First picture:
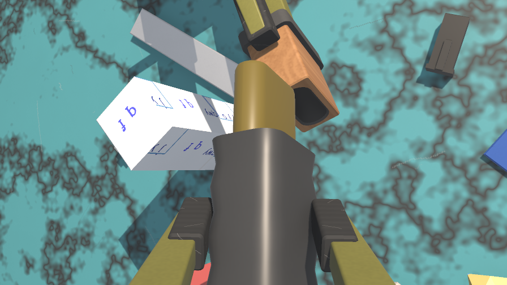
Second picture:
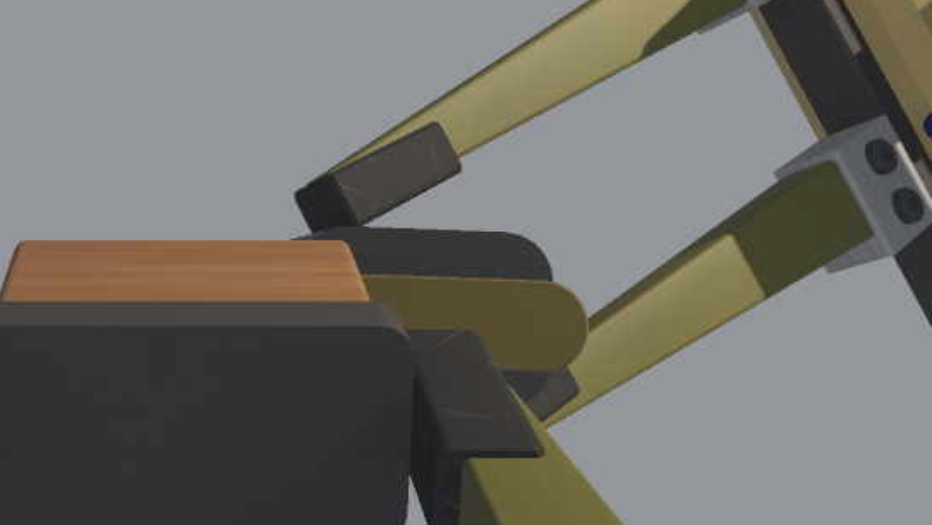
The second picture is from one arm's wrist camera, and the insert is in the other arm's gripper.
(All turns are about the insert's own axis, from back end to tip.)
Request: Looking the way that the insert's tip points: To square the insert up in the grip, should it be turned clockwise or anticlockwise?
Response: Clockwise
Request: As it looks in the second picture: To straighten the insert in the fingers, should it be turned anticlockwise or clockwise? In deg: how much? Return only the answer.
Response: Anticlockwise, 29°
